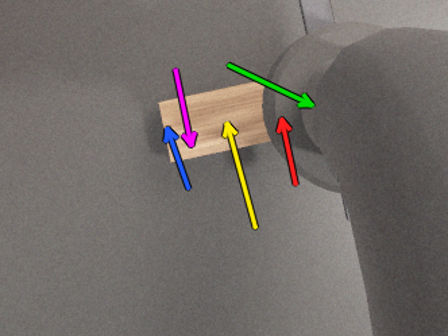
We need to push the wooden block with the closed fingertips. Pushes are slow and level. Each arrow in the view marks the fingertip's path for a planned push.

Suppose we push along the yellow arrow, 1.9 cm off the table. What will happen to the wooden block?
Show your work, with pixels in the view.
The push goes from [255, 227] to [227, 124].
In the view, it goes mostly up.
The center of mass is at [226, 118].
The push's line passes through the center of mass.
Pushing up, through the center of mass, slides it with almost no turn.
Answer: It slides along with almost no turn.
